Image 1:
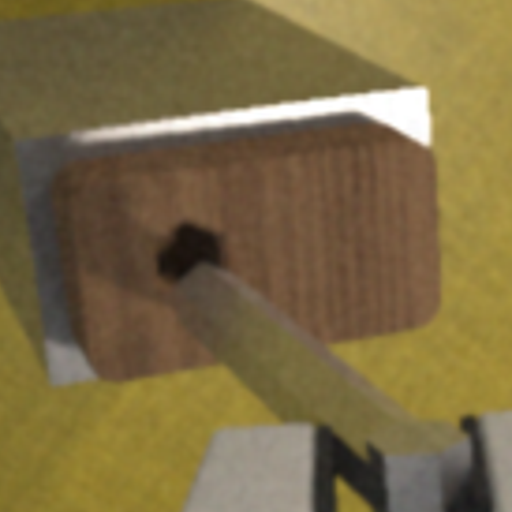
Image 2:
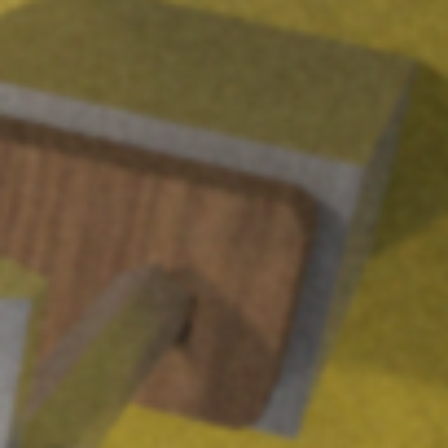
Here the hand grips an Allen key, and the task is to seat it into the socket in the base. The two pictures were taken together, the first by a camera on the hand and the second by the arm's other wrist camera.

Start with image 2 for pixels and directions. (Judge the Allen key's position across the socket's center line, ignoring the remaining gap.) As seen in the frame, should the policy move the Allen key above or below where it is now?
Below
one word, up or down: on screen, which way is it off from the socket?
up
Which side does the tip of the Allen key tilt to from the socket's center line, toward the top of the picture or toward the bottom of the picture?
up
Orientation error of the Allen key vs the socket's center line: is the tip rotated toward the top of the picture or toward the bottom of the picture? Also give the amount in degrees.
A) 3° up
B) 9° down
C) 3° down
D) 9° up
A
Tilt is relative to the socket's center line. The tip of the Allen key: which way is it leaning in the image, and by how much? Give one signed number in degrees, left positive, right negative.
-2°
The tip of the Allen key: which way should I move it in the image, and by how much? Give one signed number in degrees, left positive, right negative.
2°
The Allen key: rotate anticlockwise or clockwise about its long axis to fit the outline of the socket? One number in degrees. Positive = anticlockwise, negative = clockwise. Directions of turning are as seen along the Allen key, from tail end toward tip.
0
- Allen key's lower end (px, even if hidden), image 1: (205, 297)
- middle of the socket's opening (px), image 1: (189, 259)
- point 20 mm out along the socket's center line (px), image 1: (232, 306)
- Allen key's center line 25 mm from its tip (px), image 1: (267, 350)
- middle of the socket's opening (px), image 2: (156, 312)
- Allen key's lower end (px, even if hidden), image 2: (150, 300)
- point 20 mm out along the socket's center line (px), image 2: (119, 362)
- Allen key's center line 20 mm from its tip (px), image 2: (103, 360)
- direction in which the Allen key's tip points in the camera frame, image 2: [0.28, -0.38, 0.88]
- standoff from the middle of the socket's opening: 0.63 cm
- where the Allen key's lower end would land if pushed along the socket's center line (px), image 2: (161, 286)
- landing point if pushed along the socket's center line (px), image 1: (193, 282)
